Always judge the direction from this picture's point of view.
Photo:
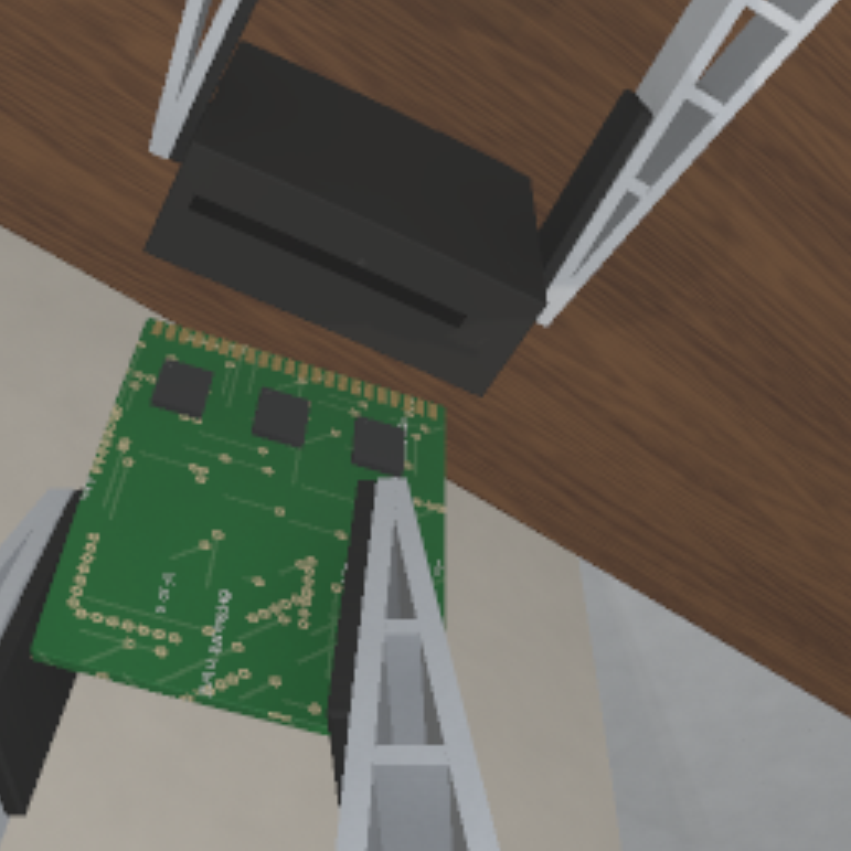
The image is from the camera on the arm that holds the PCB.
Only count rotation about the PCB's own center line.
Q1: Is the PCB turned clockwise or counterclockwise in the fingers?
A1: clockwise
